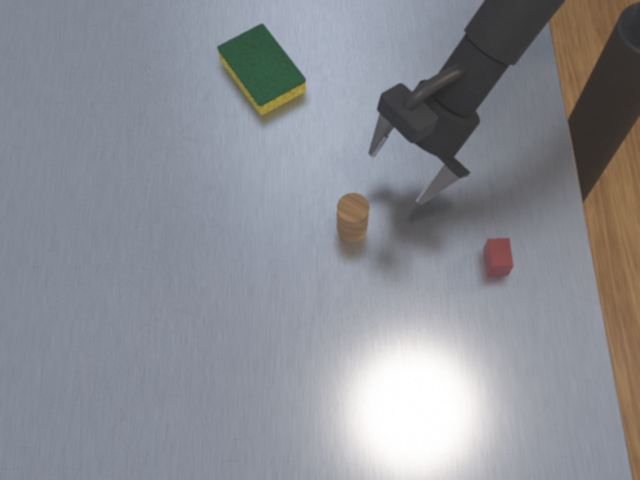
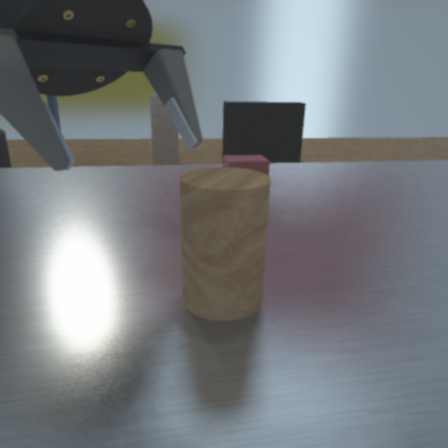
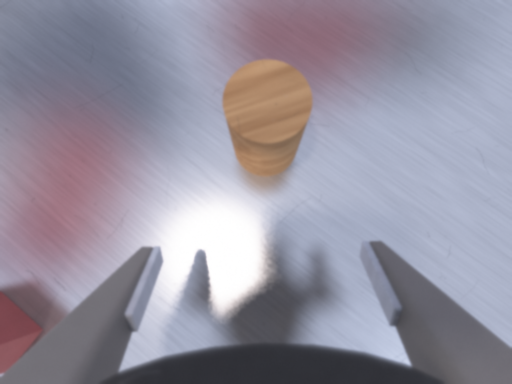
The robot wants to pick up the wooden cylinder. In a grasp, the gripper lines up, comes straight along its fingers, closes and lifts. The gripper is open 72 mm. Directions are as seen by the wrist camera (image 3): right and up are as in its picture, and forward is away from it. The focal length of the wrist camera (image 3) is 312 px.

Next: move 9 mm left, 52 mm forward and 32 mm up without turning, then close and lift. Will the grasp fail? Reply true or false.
true

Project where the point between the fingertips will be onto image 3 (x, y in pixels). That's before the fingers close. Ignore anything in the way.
(243, 172)

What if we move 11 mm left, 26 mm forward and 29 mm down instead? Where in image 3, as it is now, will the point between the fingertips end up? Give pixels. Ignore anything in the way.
(236, 305)

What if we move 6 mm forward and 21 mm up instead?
(260, 191)

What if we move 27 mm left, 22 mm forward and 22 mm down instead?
(198, 292)

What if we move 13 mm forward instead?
(260, 245)

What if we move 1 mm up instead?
(261, 247)

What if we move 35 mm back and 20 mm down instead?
(263, 355)

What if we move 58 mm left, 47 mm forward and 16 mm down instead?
(146, 263)
